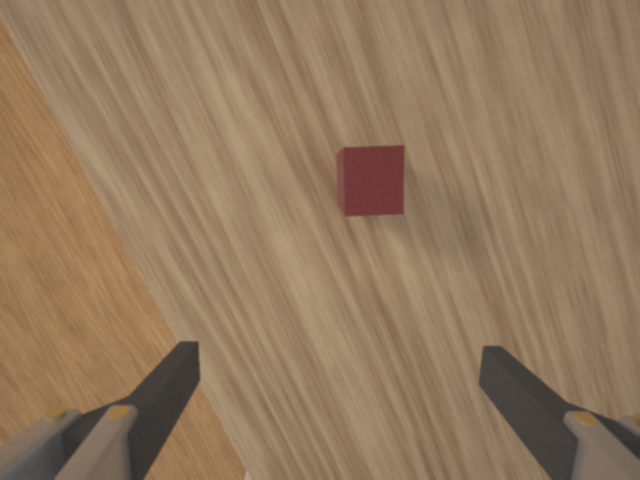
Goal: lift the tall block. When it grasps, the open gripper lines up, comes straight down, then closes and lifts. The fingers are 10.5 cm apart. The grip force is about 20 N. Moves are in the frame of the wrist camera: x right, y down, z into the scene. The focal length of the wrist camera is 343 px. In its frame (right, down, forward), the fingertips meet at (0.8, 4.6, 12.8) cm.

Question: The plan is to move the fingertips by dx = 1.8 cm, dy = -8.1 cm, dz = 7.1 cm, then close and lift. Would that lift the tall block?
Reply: Yes.

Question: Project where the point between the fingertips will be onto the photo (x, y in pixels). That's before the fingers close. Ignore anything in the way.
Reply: (365, 179)

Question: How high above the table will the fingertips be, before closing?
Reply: 2.8 cm
